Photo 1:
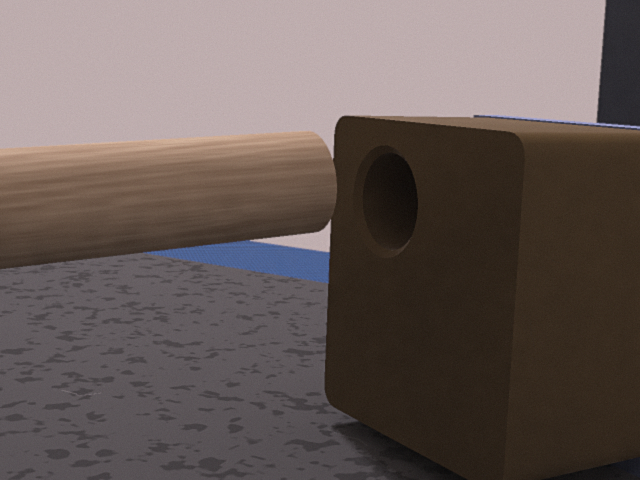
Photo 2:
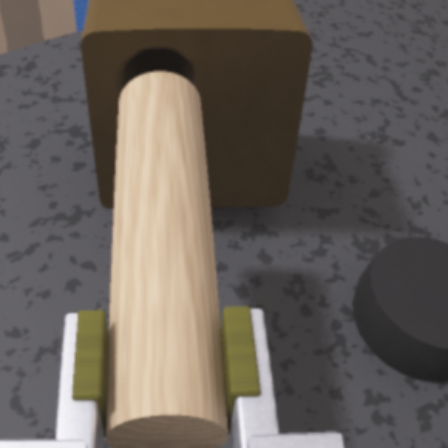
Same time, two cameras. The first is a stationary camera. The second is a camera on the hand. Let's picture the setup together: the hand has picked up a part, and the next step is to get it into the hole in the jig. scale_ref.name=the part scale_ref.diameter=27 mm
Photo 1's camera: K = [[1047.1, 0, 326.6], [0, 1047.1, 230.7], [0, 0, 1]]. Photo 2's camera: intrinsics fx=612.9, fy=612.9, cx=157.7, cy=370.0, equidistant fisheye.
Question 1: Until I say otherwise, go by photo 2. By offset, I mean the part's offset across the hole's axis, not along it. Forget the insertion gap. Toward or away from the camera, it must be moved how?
Away from the camera
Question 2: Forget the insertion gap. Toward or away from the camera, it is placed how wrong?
Too much toward the camera
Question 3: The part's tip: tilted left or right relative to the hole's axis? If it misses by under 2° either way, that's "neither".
neither
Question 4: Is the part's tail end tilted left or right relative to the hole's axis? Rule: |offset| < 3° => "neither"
neither
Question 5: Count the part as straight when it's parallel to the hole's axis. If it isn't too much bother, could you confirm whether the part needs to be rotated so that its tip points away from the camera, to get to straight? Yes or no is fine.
Yes
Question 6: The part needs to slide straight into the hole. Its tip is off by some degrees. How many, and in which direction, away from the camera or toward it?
3 degrees, toward the camera.
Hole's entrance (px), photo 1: (384, 201)
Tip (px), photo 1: (309, 181)
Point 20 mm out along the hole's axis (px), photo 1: (322, 204)
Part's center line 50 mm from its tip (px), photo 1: (130, 197)
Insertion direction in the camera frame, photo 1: [0.85, -0.05, 0.53]
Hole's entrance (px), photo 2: (158, 82)
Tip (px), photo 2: (159, 104)
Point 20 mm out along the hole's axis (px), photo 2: (159, 111)
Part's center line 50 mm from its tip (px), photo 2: (162, 211)
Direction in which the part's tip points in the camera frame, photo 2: [-0.01, -0.88, 0.47]
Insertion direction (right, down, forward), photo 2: [-0.01, -0.85, 0.52]
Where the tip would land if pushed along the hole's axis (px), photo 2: (158, 68)
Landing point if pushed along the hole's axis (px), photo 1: (385, 180)
